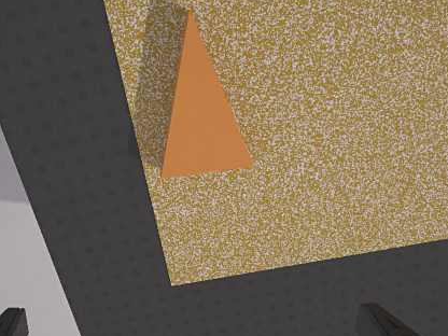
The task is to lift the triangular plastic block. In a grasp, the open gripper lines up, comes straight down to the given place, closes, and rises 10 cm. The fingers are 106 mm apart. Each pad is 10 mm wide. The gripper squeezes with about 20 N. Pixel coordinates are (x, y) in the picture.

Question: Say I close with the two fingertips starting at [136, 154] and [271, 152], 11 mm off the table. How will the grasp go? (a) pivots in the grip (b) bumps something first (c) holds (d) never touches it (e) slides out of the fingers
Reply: c
